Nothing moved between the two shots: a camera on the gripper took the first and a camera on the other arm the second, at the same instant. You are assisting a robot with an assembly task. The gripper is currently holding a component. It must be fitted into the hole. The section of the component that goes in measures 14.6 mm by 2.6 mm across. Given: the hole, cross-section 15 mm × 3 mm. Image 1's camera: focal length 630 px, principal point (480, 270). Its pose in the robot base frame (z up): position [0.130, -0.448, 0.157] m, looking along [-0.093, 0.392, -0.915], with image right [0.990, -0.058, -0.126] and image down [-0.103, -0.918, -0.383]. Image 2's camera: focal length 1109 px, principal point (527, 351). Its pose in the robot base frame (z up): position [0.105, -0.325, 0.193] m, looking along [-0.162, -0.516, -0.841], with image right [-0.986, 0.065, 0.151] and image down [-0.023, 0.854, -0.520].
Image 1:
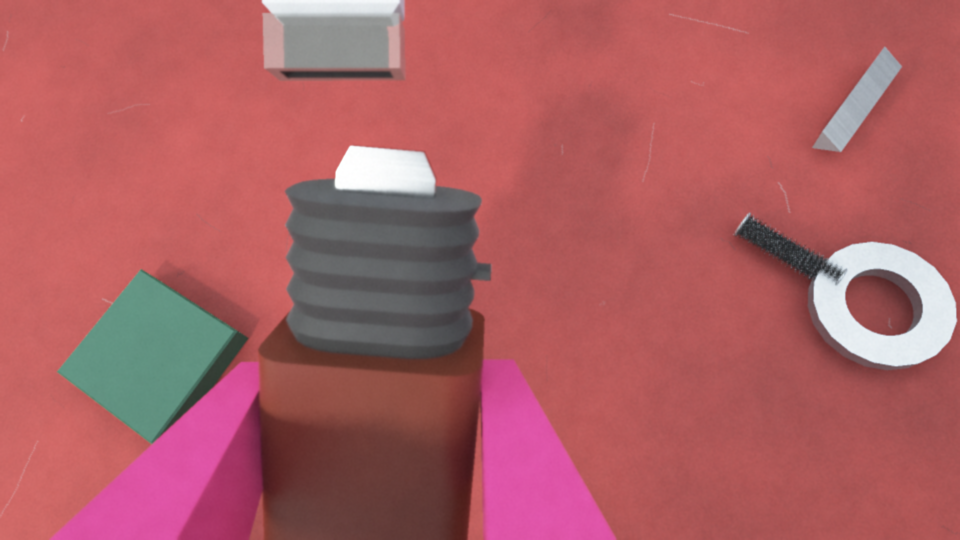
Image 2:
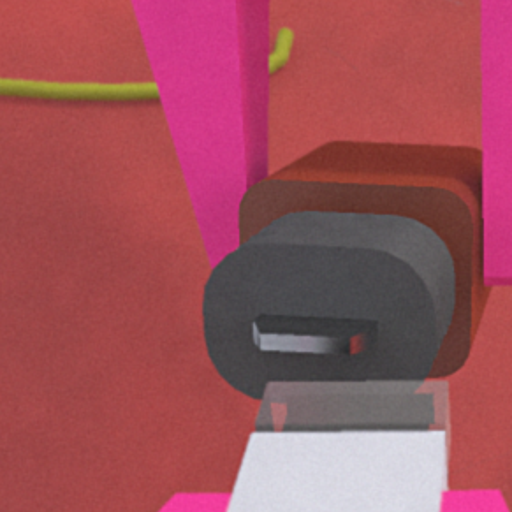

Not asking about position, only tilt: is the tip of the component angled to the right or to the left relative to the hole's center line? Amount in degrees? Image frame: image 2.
Left, 8°
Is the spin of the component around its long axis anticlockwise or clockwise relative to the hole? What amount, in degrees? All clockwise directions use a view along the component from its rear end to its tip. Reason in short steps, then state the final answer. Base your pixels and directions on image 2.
Across its tip, its midline runs from (260, 341) to (350, 346)
Matched to the hole, that would run from (260, 342) to (350, 345)
So it's rolled about 2° anticlockwise
=> Anticlockwise, 2°
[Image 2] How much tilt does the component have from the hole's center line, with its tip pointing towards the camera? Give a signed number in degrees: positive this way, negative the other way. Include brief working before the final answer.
Tip at (305, 344)
50 mm back along its center line: (382, 248)
If it were straight, that would be at (352, 173)
The difference has a component of 61.2 px further from the camera
At about 5.73 px/mm, that's 61.2 / 5.73 = 10.7 mm
Its rear end leans asin(10.7 / 50) = 12° that way, so its tip points nearer to the camera
=> 12
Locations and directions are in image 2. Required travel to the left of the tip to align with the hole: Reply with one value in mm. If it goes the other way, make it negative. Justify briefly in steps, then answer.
Tip at (305, 344), hole at (360, 409)
Gap along the axis ≈ 11.2 mm
Pushed straight in, it lands at (290, 398)
Its miss has a component of 71.1 px to the left
Scale that way ≈ 9.3 px/mm
Offset = 71.1 / 9.3 = 7.6 mm
=> -7.6
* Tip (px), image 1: (387, 148)
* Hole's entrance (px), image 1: (337, 74)
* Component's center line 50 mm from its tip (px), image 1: (377, 443)
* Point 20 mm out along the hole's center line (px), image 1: (340, 209)
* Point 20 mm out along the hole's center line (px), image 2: (377, 316)
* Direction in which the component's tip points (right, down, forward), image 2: [-0.06, 0.31, -0.95]
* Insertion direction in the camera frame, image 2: [0.02, 0.54, -0.84]
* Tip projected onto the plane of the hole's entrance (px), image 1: (386, 71)
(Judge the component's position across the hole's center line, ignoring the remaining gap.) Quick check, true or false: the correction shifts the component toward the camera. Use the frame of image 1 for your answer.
False
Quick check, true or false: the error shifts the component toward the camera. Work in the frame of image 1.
True
